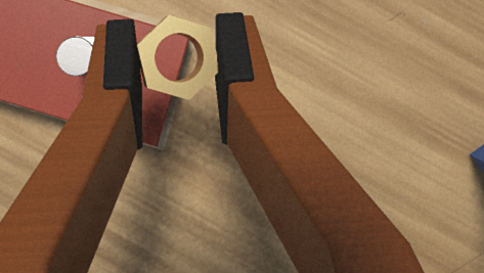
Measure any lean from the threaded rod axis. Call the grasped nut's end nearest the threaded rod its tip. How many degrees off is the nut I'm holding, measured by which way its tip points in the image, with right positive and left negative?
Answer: -7°
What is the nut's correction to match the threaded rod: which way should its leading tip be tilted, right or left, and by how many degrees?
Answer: Right, 7 degrees
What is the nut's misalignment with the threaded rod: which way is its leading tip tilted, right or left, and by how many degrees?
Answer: Left, 7 degrees
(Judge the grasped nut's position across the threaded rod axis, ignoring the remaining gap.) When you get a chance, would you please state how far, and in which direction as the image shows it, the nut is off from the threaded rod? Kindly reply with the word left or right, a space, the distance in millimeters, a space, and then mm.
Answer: right 23.8 mm
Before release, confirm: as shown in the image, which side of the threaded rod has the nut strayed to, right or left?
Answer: Right
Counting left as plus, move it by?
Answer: 23.8 mm
